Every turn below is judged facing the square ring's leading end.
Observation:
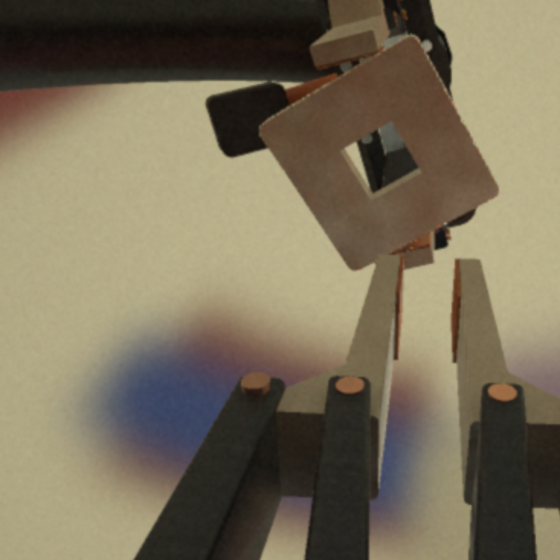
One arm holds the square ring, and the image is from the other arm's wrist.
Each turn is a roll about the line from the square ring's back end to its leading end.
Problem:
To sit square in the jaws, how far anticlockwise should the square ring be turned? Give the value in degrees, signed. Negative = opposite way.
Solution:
-16
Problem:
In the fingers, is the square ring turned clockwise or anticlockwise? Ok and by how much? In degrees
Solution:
Anticlockwise, 16 degrees
